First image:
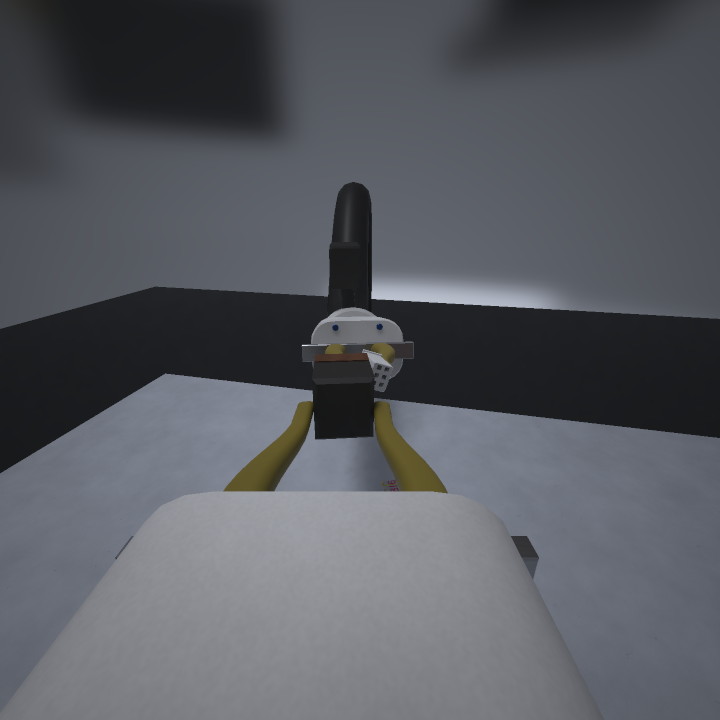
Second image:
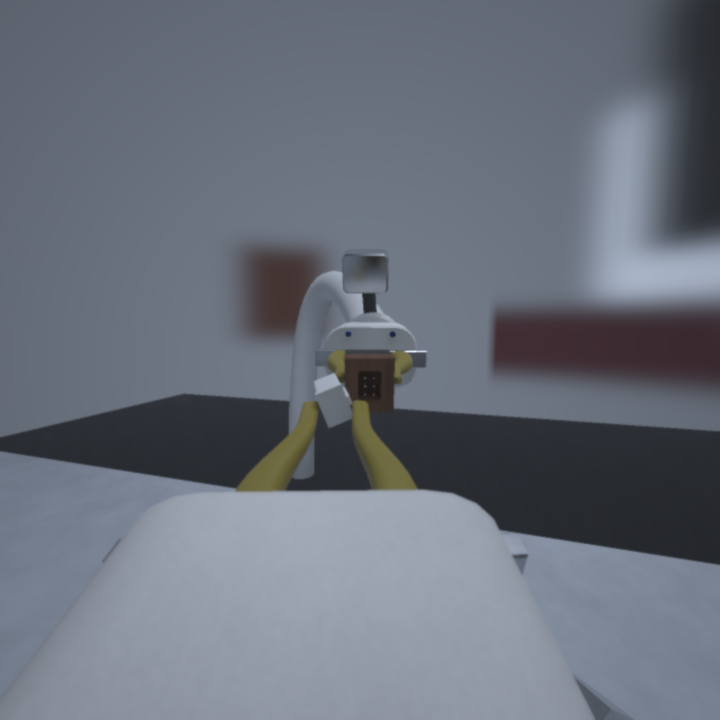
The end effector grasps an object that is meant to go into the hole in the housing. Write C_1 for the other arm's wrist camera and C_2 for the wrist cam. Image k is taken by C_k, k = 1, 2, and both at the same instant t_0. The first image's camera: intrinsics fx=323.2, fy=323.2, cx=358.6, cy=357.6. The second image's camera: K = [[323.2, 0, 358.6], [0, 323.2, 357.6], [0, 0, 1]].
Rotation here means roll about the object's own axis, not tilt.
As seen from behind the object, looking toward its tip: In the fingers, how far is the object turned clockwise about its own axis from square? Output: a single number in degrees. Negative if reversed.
-20

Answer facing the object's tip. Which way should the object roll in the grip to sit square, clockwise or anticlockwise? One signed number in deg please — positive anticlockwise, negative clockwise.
20

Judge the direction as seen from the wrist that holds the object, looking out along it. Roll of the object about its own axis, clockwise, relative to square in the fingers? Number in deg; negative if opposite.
-20

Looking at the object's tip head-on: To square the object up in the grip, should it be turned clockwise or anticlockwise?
Anticlockwise
